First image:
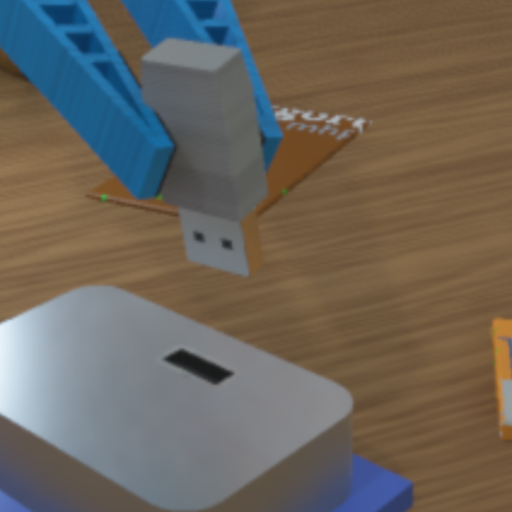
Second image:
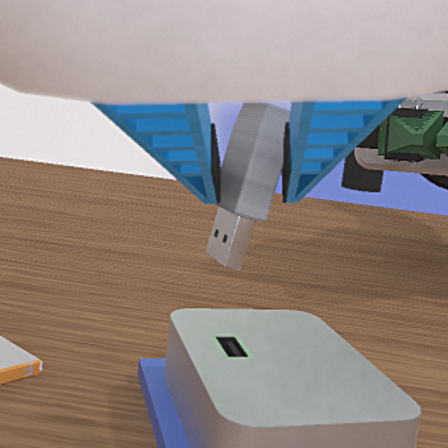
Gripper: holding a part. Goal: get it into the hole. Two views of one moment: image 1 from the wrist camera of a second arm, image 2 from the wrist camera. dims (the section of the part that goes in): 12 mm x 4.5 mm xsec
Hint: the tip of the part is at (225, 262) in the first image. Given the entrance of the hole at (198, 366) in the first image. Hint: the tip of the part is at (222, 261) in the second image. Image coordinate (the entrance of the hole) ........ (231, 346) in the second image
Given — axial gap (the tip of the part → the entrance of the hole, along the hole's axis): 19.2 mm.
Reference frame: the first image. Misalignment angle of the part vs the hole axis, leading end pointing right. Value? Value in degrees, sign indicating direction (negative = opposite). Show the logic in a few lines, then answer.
Leading end at (225, 262)
30 mm back along its center line: (197, 98)
If it were straight, that would be at (220, 84)
The difference has a component of 23.6 px left
At about 6.71 px/mm, that's 23.6 / 6.71 = 3.5 mm
Its top leans asin(3.5 / 30) = 7° that way, so its leading end points right
=> 7
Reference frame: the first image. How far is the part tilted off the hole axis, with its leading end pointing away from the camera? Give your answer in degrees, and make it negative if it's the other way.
9
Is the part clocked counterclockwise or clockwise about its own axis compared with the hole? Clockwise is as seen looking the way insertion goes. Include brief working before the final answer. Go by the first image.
Across its leading end, its midline runs from (194, 253) to (257, 270)
Matched to the hole, that would run from (198, 250) to (254, 273)
So it's rolled about 8° counterclockwise
=> Counterclockwise
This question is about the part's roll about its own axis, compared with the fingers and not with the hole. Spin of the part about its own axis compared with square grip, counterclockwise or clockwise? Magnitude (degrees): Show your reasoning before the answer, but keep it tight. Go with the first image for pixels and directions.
Across its leading end, its midline runs from (194, 253) to (257, 270)
Square in the fingers, that would run from (206, 245) to (245, 279)
So it's rolled about 26° counterclockwise
=> 26 degrees counterclockwise
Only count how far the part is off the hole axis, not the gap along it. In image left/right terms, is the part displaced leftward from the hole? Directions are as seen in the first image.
No
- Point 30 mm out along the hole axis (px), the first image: (191, 202)
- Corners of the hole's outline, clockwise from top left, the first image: (161, 359), (181, 348), (235, 373), (215, 385)
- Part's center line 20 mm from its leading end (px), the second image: (247, 179)
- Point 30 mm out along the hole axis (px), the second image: (246, 219)
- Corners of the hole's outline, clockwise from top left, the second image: (215, 336), (234, 336), (249, 357), (228, 357)
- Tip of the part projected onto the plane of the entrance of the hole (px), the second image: (213, 340)
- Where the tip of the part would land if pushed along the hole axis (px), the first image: (228, 365)
